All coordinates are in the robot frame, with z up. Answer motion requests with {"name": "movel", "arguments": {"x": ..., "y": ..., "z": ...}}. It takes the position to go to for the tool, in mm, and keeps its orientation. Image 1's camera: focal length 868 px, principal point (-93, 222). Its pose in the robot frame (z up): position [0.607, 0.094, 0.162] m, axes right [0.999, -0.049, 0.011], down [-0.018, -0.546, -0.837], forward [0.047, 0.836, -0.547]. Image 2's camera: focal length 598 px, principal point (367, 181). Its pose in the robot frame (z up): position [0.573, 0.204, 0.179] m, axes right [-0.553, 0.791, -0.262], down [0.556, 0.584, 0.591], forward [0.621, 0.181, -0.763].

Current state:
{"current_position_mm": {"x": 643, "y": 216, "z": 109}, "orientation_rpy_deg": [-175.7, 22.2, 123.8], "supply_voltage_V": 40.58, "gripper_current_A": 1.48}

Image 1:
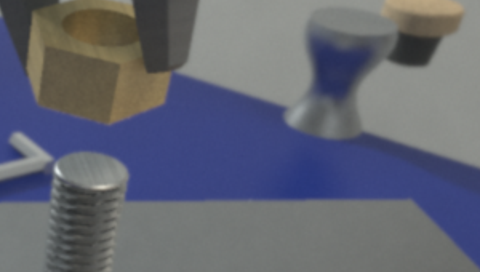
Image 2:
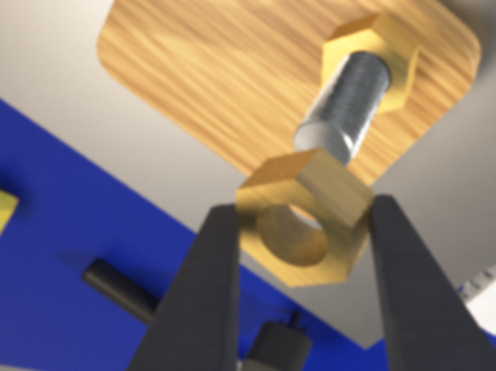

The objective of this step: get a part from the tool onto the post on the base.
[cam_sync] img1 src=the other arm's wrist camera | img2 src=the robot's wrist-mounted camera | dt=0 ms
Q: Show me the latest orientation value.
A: [-175.7, 22.2, 123.8]
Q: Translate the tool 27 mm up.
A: {"name": "movel", "arguments": {"x": 643, "y": 216, "z": 136}}
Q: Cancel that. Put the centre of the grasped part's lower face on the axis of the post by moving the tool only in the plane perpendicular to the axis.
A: {"name": "movel", "arguments": {"x": 643, "y": 212, "z": 109}}
